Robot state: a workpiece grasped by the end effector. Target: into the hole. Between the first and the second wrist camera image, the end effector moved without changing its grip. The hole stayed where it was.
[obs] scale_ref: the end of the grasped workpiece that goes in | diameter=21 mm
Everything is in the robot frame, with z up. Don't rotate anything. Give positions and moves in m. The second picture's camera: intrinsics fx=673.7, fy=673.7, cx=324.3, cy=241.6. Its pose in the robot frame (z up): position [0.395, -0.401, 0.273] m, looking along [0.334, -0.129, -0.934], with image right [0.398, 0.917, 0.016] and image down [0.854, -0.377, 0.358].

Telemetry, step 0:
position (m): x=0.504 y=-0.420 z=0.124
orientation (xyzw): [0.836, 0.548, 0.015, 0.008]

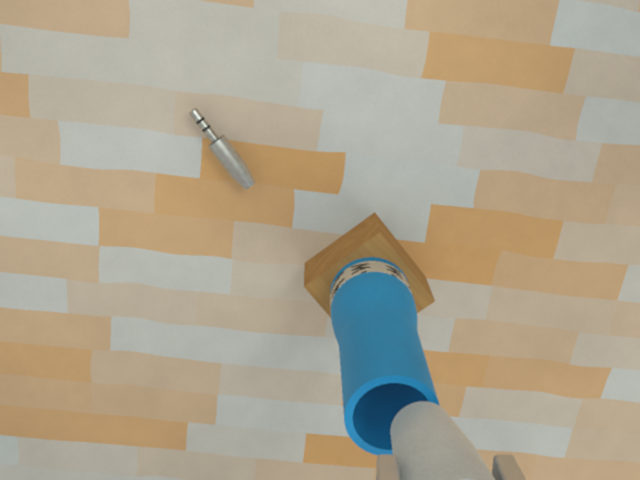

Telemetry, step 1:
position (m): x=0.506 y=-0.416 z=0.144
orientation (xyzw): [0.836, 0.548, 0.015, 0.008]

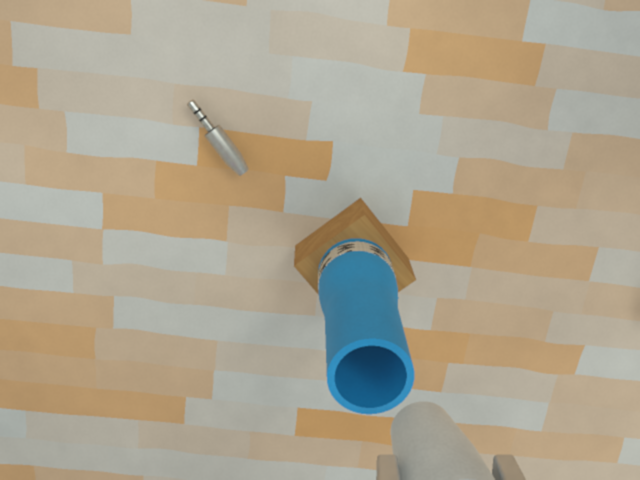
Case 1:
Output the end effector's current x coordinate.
0.506 m
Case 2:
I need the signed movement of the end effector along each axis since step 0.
x=0.002 y=0.004 z=0.020
